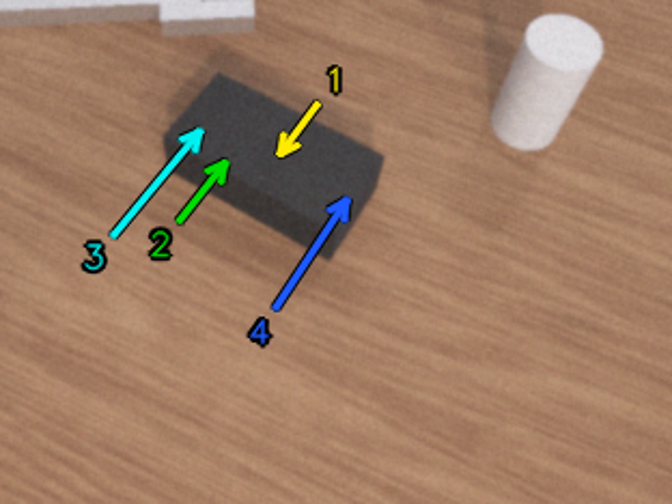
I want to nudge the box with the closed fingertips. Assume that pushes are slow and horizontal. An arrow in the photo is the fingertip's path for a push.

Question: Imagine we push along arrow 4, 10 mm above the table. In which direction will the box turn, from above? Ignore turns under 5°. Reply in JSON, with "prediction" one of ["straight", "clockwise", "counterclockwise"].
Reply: {"prediction": "counterclockwise"}
